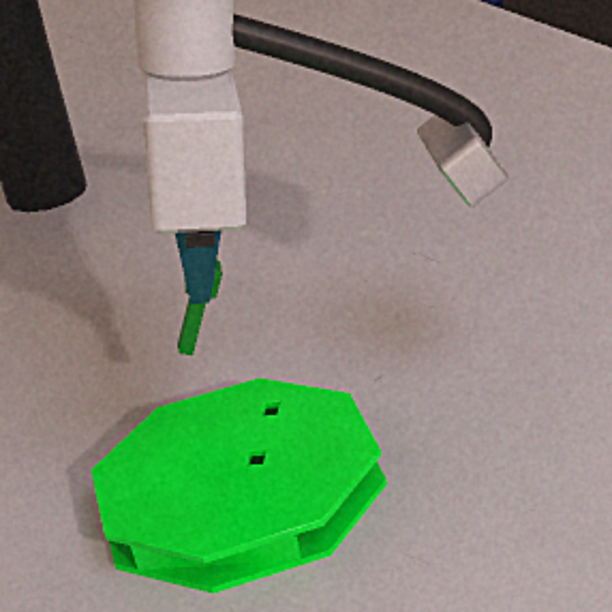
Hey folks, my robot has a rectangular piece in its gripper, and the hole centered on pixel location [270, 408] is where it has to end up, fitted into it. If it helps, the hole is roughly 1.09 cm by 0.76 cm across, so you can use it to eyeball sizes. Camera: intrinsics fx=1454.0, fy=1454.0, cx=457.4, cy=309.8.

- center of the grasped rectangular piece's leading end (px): (185, 350)
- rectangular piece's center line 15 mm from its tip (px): (192, 322)
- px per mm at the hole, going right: 2.1
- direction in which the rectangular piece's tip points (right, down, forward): [-0.28, 0.89, 0.35]
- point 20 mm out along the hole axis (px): (262, 373)
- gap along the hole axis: 30 mm
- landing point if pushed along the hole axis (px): (199, 402)
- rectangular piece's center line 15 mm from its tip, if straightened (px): (178, 323)
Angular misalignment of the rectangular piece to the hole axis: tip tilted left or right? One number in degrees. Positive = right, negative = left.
-25
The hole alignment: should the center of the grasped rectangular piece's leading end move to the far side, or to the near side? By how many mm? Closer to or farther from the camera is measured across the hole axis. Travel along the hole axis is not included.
near side, 21 mm
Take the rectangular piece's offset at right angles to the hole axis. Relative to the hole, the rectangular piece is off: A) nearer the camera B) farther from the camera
B
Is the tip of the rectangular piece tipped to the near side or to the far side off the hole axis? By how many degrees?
near side, 2°
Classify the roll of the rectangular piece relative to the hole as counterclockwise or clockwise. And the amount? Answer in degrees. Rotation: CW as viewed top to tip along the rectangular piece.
Hard to tell from this view: somewhere between 10° counterclockwise and 53° counterclockwise. I'd look again from closer, or from another side.
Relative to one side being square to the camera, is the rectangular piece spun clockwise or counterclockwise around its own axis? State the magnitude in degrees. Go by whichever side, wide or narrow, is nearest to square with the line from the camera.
Unclear from this view: somewhere between 17° clockwise and 26° counterclockwise. I'd look again from closer, or from another side.
